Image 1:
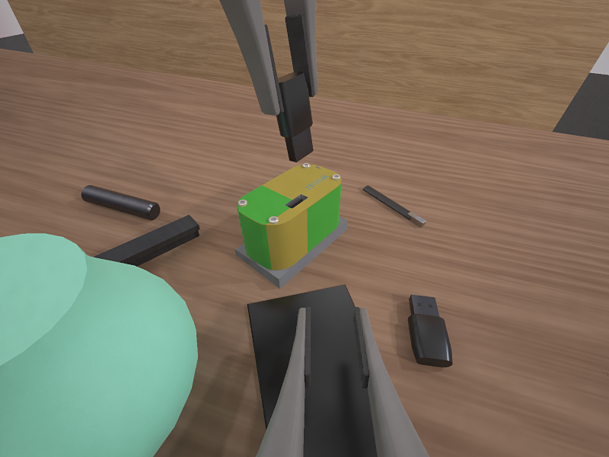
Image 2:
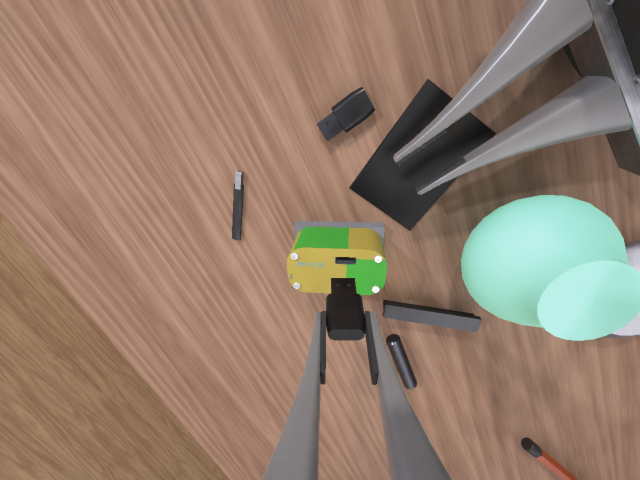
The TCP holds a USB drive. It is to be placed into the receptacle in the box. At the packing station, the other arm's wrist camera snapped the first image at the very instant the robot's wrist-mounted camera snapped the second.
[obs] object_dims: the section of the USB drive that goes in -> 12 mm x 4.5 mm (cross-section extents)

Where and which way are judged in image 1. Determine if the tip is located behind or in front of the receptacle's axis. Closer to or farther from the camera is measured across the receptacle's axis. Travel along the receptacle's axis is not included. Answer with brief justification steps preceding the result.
Image 1: tip at (301, 156), receptacle at (296, 201)
Image 2: tip at (342, 280), receptacle at (345, 260)
Let g be the gap along the axis, d the offset away from image 1's camera, and s the offset to the right in image 1
s ≈ 3.1 mm
In image 1 it looks 20.0 mm out along the axis: 0.82 g + 0.57 d - 0.01 s = 20.0
In image 2 it looks -1.0 mm across the axis (right is positive): -0.73 d - 0.69 s = -1.0
Solving: g = 25.5 mm, d = -1.6 mm
=> in front
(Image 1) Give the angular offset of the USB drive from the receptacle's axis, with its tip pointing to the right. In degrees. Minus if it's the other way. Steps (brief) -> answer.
Tip at (301, 156)
30 mm back along its center line: (288, 84)
If it were straight, that would be at (299, 83)
The difference has a component of 10.7 px to the left
At about 2.6 px/mm, that's 10.7 / 2.6 = 4.1 mm
Its tail end leans asin(4.1 / 30) = 8° that way, so its tip points to the right
=> 8
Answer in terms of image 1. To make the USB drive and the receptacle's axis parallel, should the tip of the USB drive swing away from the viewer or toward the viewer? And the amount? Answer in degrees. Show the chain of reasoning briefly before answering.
If it were straight, the USB drive would be seen about 64° from end-on
It's seen about 65° from end-on
Its tail end leans 65 - 64 = 1° away from the viewer, so its tip points toward the viewer
=> away, 1 degree
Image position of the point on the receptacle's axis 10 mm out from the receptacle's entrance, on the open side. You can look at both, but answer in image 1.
(295, 184)
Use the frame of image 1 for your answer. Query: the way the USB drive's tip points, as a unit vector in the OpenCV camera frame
[0.16, 0.77, 0.62]
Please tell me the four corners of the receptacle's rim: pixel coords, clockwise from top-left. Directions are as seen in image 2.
(335, 256), (356, 257), (356, 264), (335, 263)
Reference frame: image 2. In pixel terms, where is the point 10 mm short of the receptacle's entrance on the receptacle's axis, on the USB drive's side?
(345, 269)
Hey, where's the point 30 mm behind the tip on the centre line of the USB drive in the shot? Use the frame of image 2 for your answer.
(345, 329)
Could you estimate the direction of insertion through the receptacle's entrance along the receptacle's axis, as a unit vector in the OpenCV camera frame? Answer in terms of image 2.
[0.11, -0.45, 0.89]
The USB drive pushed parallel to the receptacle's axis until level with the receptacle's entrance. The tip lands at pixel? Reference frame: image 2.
(344, 255)
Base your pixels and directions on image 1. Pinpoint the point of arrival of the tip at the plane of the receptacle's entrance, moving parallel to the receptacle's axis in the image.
(303, 202)
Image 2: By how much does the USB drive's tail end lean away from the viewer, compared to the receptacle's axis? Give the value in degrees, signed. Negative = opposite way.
7
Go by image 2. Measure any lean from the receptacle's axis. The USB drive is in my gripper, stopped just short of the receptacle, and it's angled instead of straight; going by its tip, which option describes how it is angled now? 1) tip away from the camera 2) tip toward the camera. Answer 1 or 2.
2
